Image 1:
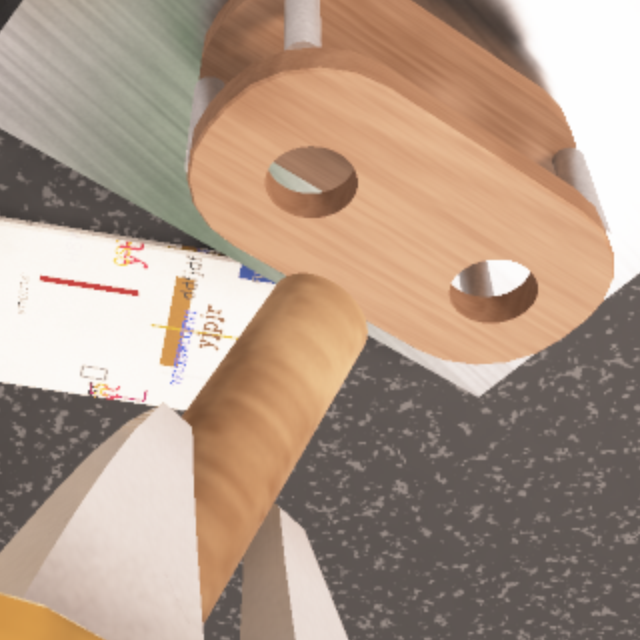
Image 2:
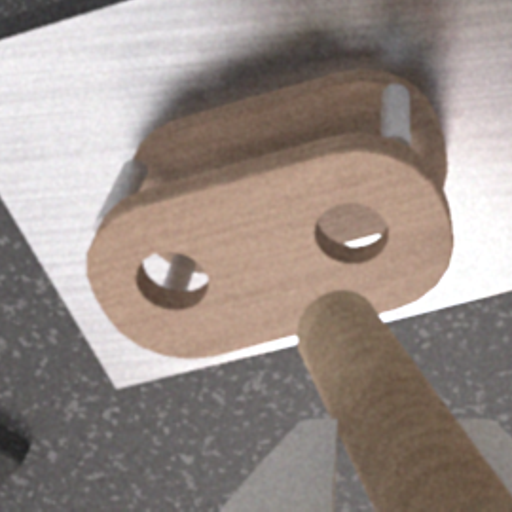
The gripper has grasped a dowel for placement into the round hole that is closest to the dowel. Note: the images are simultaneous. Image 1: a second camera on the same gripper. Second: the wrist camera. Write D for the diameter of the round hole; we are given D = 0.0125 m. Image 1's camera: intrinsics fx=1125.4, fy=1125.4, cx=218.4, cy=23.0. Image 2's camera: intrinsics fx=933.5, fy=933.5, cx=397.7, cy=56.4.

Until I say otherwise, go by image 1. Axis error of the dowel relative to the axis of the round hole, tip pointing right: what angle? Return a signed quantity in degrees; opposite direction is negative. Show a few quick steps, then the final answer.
Tip at (318, 316)
20 mm back along its center line: (241, 436)
If it were straight, that would be at (322, 463)
The difference has a component of 80.7 px left
At about 9.74 px/mm, that's 80.7 / 9.74 = 8.3 mm
Its tail end leans asin(8.3 / 20) = 25° that way, so its tip points right
Answer: 25
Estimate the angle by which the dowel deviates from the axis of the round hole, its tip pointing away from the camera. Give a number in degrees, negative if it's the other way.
5
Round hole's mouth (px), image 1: (311, 183)
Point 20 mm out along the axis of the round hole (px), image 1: (313, 291)
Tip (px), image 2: (338, 331)
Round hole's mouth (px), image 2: (351, 233)
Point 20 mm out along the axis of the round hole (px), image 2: (345, 314)
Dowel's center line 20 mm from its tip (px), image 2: (376, 394)
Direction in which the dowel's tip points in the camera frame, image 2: [-0.30, -0.12, 0.95]
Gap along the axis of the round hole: 23.4 mm
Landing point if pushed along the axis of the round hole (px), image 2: (346, 234)
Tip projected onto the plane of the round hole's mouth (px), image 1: (315, 187)
